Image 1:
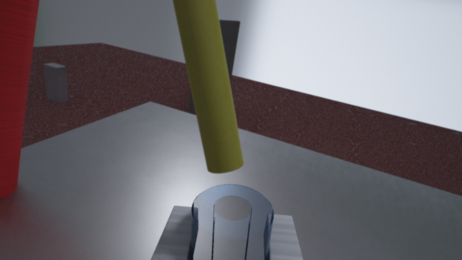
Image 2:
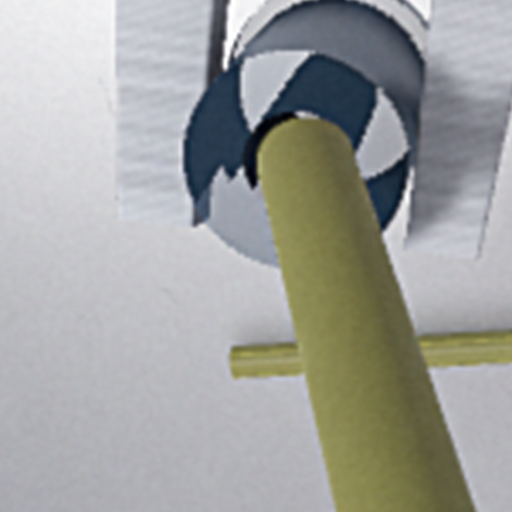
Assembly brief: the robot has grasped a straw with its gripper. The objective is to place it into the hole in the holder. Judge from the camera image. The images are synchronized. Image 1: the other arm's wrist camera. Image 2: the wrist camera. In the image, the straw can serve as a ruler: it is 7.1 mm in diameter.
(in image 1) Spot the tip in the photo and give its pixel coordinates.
(225, 166)
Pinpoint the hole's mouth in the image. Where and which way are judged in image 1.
(232, 207)
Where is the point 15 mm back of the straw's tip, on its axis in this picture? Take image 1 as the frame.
(211, 88)
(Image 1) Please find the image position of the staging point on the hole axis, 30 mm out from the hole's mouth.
(243, 70)
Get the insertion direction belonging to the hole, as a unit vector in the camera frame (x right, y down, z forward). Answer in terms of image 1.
[-0.06, 0.91, 0.41]
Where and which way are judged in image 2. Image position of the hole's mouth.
(295, 163)
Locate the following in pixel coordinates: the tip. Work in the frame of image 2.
(306, 162)
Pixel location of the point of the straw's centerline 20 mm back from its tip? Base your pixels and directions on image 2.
(342, 289)
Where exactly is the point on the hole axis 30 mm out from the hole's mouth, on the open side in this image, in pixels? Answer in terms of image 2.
(238, 266)
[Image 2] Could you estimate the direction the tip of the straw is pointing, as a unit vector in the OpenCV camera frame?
[-0.26, -0.46, 0.85]
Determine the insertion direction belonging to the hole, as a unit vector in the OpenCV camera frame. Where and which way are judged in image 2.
[-0.04, -0.28, 0.96]
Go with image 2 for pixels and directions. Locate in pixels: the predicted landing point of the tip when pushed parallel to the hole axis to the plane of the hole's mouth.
(324, 127)
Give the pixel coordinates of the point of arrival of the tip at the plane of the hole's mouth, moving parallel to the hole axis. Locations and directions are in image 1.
(222, 216)
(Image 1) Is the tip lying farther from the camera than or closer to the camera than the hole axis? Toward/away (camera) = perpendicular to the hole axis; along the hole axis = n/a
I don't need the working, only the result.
Closer
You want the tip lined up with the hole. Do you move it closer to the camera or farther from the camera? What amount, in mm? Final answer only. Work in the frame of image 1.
3.1 mm farther
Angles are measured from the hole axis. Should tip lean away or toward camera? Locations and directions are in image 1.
away
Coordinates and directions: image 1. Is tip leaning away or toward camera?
toward
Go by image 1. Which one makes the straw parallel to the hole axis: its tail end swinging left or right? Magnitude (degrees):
14° right
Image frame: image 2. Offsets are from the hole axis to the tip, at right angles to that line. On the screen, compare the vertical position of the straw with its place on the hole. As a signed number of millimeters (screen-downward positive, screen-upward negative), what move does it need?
+2.8 mm
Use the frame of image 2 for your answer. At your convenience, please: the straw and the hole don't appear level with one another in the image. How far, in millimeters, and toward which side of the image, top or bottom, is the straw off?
Toward the top, 2.8 mm
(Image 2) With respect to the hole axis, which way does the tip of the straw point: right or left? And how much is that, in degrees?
13° left
